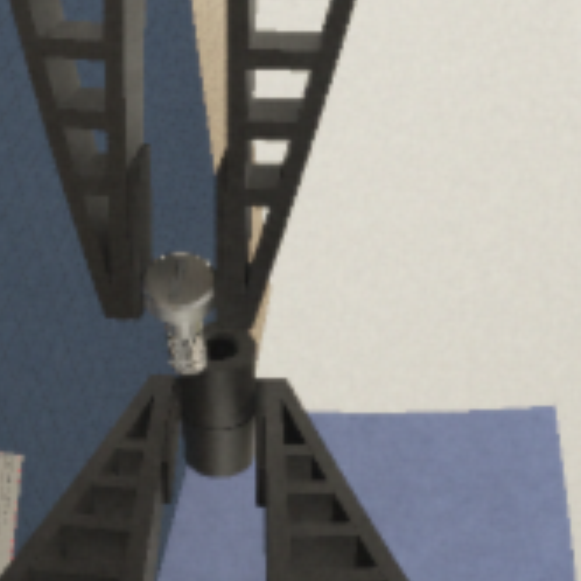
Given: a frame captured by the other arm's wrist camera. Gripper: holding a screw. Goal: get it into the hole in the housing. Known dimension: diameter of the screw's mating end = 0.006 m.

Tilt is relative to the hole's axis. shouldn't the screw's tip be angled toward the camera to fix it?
yes
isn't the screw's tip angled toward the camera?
no
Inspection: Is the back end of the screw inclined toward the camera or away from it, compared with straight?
The back end is inclined 15° toward the camera.
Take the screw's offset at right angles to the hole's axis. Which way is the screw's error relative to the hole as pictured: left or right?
Left
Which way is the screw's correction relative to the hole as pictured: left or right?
Right
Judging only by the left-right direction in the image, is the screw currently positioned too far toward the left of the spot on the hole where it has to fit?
Yes
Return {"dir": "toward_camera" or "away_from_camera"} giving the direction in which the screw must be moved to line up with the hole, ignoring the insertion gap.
{"dir": "away_from_camera"}
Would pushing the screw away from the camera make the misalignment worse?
No
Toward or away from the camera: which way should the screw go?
Away from the camera
